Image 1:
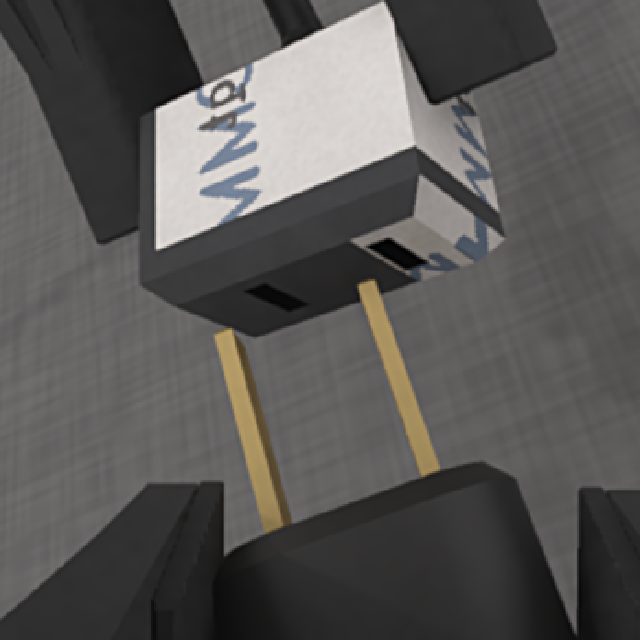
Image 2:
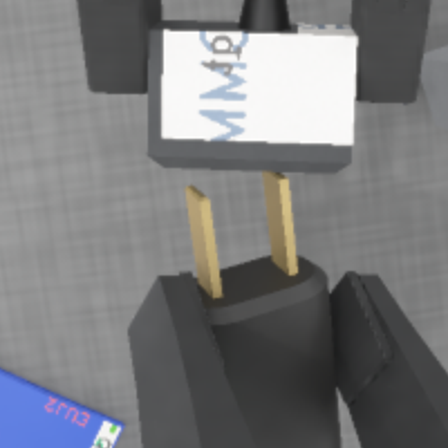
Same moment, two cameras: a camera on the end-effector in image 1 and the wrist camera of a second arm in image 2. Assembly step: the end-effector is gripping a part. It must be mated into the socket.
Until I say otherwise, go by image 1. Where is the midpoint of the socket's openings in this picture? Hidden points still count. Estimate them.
(335, 277)
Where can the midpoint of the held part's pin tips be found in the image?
(298, 313)
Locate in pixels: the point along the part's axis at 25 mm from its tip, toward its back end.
(391, 621)
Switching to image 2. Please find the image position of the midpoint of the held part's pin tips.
(236, 180)
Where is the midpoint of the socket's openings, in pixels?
(260, 163)
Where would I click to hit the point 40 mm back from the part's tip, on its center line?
(263, 402)
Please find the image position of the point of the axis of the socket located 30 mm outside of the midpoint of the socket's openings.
(254, 349)
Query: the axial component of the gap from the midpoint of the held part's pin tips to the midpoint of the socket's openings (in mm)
3 mm
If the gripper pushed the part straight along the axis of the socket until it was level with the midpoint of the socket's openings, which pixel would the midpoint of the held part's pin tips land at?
(236, 163)
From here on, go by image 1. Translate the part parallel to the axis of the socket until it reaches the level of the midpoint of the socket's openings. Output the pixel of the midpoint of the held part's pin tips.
(296, 285)
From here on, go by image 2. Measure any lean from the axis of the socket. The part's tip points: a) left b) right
a
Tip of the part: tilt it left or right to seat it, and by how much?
Right by 8°
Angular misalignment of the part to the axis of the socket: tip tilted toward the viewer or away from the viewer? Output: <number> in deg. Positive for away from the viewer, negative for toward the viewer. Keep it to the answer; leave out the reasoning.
-9
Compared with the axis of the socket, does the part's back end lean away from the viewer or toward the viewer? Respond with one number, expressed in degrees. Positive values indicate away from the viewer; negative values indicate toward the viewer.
+9
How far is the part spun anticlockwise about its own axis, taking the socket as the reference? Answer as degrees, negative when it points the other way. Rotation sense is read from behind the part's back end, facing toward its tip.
-26
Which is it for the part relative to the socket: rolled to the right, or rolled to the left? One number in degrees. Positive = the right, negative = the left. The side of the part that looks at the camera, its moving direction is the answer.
+26
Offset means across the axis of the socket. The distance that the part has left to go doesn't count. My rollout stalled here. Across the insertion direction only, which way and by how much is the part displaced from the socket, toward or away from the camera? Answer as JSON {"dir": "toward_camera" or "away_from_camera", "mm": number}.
{"dir": "toward_camera", "mm": 1}
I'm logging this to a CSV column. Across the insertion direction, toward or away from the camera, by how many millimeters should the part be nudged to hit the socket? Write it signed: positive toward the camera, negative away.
-1
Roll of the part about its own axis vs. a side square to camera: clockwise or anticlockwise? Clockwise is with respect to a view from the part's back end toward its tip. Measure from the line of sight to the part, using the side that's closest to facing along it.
clockwise
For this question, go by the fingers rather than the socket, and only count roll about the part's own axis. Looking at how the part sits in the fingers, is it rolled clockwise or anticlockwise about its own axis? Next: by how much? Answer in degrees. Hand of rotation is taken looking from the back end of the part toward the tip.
anticlockwise, 4°
